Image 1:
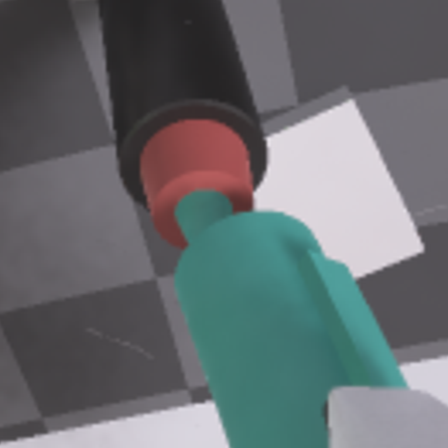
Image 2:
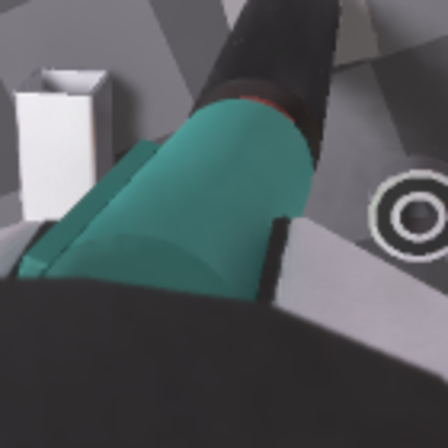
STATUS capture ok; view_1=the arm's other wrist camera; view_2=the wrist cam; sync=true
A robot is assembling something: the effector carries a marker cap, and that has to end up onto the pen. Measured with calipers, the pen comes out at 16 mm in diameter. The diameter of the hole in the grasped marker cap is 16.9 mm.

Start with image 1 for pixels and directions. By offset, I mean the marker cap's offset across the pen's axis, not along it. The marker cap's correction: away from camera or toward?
Toward the camera.

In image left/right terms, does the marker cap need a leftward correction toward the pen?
Yes

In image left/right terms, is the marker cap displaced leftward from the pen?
No

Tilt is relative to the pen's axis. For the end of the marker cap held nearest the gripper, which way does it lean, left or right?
right
